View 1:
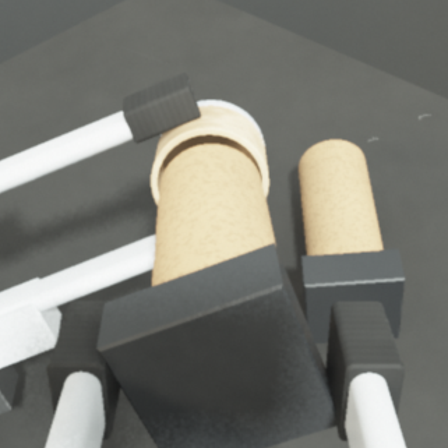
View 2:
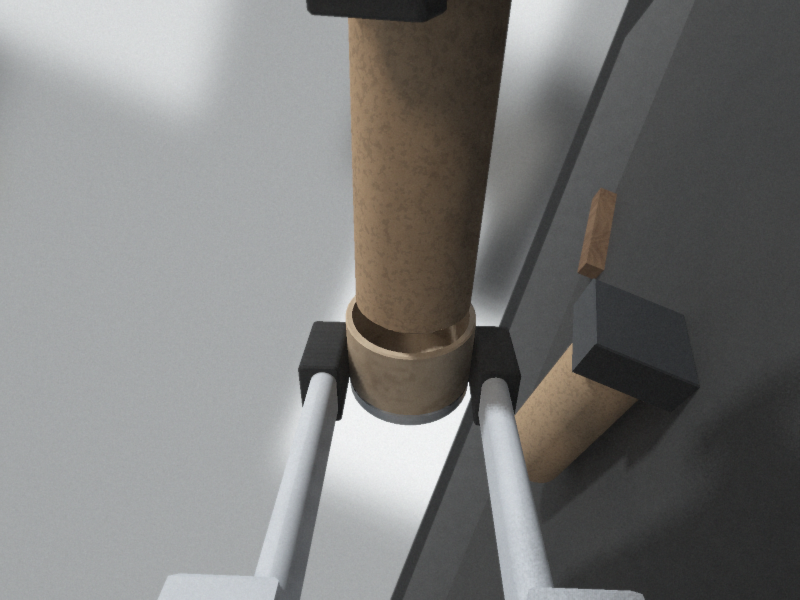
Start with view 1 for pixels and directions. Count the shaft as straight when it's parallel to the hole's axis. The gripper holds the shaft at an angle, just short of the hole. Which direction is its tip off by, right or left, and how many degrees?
Left, 3 degrees
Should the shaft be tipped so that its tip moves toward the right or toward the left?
Its tip should move toward the right.
